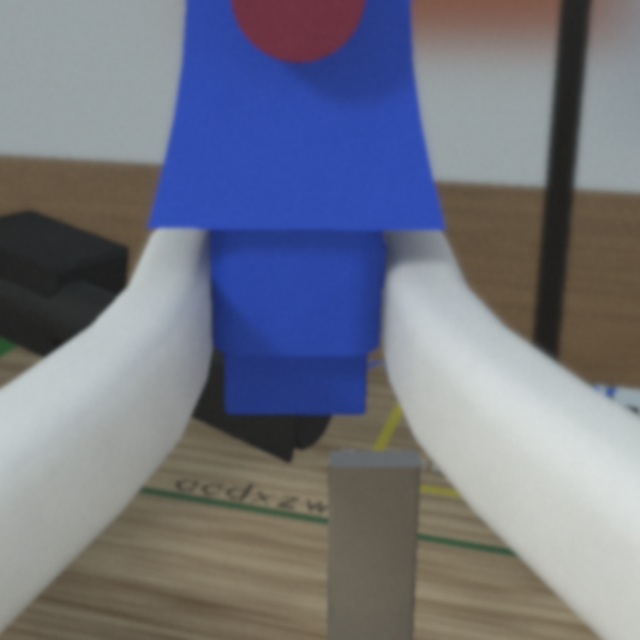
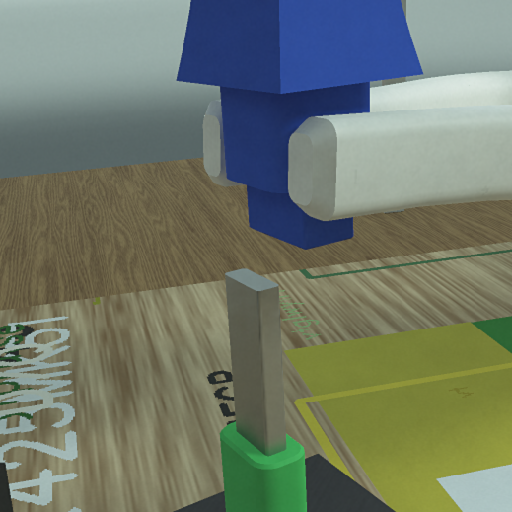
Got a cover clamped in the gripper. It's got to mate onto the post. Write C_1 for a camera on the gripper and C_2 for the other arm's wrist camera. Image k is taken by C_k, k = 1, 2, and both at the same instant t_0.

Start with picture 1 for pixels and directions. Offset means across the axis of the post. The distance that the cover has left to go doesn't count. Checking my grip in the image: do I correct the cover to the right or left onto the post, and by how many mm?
Right, 9 mm
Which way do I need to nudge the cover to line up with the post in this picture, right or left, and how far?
Right, 9 mm
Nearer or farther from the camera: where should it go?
farther
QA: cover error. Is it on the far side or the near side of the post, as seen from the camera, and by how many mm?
Near side, 4 mm
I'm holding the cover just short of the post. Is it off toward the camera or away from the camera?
It's off toward the camera.
